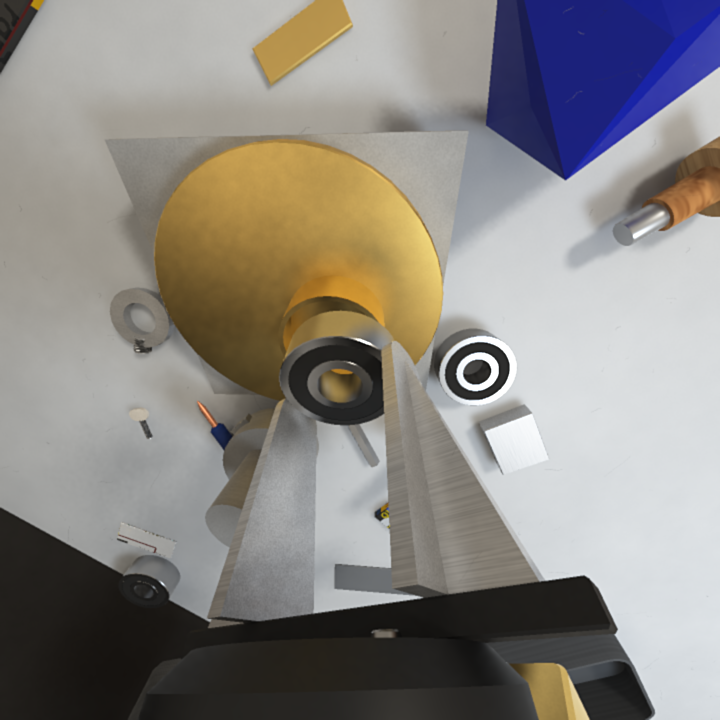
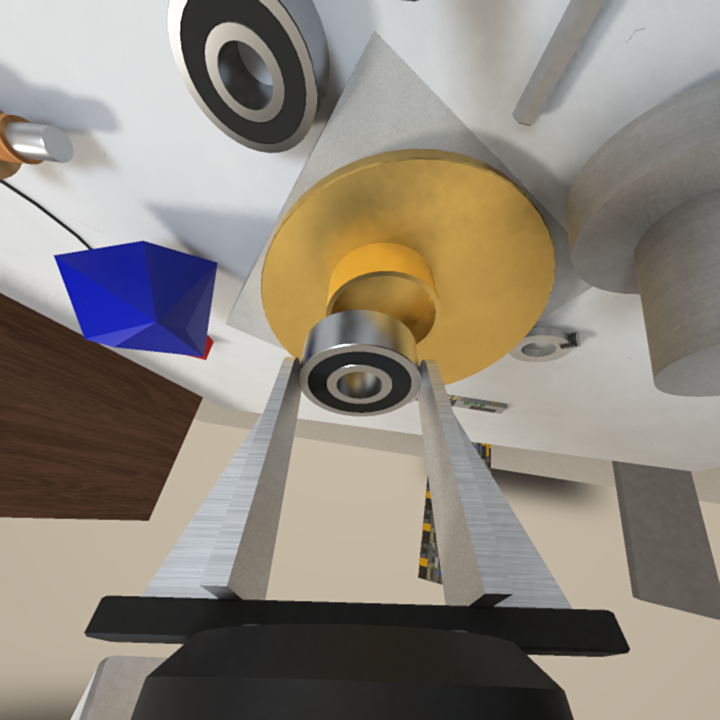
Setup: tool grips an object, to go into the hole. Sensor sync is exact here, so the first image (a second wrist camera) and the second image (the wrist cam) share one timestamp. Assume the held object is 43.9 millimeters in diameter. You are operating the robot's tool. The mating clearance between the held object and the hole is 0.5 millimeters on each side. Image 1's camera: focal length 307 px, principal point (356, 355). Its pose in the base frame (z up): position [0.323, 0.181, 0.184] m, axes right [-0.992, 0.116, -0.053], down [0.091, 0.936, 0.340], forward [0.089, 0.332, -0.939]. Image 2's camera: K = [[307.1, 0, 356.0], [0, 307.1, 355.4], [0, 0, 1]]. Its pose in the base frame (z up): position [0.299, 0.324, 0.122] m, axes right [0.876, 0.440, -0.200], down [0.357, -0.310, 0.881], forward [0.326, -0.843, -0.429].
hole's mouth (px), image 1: (331, 344)
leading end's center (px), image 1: (343, 358)
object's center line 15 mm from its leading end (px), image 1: (340, 384)
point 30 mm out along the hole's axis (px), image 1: (322, 390)
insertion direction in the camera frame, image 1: [0.05, -0.62, 0.79]
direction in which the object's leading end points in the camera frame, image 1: [0.05, -0.62, 0.79]
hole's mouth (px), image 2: (382, 320)
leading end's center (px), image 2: (360, 352)
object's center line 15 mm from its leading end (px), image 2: (359, 383)
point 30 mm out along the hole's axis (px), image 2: (385, 375)
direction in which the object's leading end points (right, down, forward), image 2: [0.02, -0.75, 0.66]
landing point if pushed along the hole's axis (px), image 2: (360, 321)
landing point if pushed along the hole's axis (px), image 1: (346, 333)
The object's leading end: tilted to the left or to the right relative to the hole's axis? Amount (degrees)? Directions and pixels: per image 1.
0.0 degrees
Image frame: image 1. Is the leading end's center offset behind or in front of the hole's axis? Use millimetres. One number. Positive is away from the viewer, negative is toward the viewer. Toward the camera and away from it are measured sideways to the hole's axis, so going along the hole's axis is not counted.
-7.4
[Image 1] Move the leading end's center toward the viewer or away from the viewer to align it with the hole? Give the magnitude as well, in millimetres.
away, 7.4 mm
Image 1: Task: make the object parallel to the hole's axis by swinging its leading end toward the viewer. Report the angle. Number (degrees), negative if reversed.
0.0
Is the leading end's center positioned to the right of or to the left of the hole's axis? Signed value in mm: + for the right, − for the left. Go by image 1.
6.0
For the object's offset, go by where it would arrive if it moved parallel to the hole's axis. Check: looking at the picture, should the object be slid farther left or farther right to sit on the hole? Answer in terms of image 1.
Farther left
